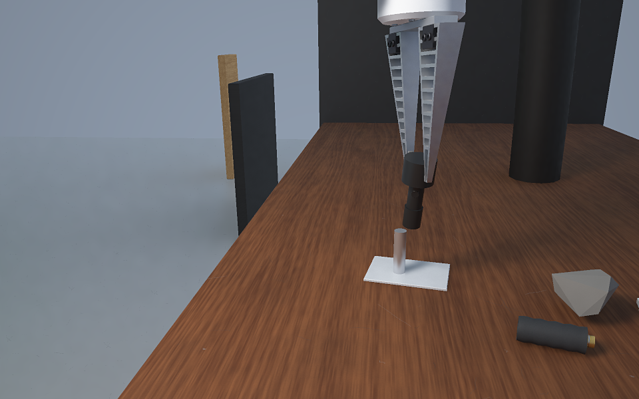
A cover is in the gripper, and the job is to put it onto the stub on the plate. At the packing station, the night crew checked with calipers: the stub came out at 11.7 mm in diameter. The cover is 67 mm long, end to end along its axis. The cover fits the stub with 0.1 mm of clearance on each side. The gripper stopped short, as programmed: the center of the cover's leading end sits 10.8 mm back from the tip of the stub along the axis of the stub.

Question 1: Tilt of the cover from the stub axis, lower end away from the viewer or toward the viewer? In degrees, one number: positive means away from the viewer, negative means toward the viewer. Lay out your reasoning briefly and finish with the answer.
If it were straight, the cover would be seen about 69° from end-on
It's seen about 60° from end-on
Its top leans 69 - 60 = 9° toward the viewer, so its lower end points away from the viewer
Answer: 9
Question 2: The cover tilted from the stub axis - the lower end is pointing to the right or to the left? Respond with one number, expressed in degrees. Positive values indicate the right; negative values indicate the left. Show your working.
Lower end at [411, 225]
50 mm back along its center line: [418, 176]
If it were straight, that would be at [413, 172]
The difference has a component of 4.7 px to the right
At about 1.15 px/mm, that's 4.7 / 1.15 = 4.1 mm
Its top leans asin(4.1 / 50) = 5° that way, so its lower end points to the left
Answer: -5
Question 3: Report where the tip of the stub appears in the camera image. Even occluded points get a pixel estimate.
[400, 230]
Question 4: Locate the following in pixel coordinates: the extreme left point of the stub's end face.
[394, 230]
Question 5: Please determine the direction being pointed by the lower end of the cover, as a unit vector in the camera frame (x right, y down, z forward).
[-0.04, 0.88, 0.47]
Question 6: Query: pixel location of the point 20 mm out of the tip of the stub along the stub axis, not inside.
[401, 210]
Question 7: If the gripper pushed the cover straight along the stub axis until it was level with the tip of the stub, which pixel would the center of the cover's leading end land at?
[410, 235]
